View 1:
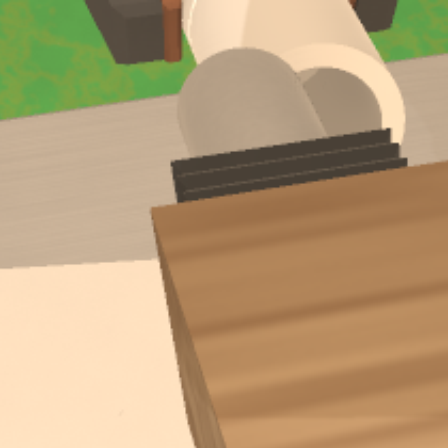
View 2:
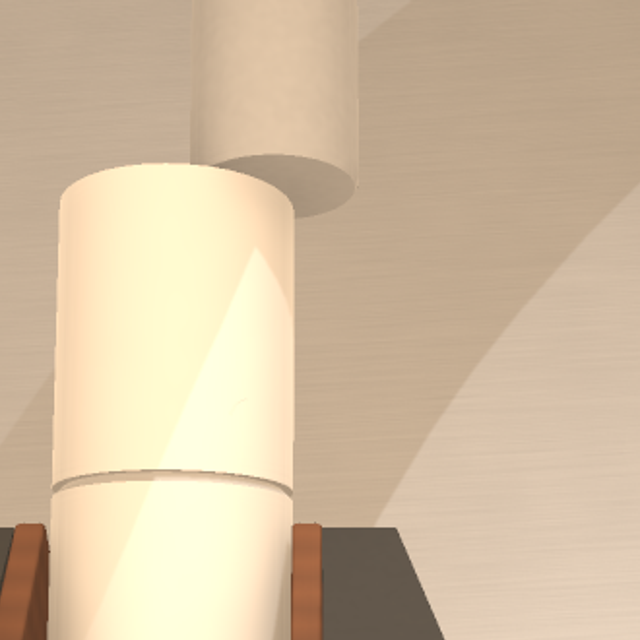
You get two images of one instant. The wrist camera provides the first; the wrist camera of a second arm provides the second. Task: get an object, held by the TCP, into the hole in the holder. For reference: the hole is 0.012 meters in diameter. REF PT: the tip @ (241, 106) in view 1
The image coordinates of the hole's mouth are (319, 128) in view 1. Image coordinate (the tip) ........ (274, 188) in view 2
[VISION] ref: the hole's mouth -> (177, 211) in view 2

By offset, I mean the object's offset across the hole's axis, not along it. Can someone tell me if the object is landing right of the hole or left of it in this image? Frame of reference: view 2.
It's landing right of it.
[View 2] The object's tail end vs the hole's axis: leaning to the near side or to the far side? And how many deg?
far side, 0.8°
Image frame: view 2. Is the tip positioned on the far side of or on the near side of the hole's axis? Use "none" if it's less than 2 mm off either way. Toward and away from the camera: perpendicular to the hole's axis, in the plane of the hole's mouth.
near side
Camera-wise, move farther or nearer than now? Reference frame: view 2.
Farther
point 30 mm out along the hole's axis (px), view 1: (409, 313)
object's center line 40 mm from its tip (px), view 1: (356, 376)
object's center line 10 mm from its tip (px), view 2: (274, 52)
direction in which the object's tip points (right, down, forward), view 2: [0.00, 0.99, -0.16]
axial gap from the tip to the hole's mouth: 0.2 mm
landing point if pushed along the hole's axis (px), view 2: (274, 192)
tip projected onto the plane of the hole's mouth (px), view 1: (240, 104)
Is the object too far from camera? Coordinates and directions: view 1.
No
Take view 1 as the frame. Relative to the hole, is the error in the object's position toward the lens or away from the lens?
Toward the lens
